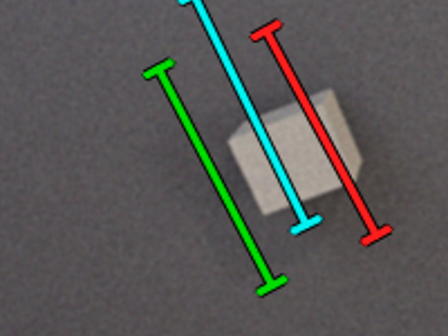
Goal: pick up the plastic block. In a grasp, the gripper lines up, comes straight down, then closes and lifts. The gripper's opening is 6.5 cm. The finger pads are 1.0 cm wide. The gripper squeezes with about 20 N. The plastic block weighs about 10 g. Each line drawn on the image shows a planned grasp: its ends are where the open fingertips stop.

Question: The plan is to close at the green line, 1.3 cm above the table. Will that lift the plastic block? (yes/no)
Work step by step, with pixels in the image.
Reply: Open fingertips: (158, 68) and (272, 285)
Way in: clear.
Between the pads: nothing. They close 0.5 cm to the side of it.
Answer: no
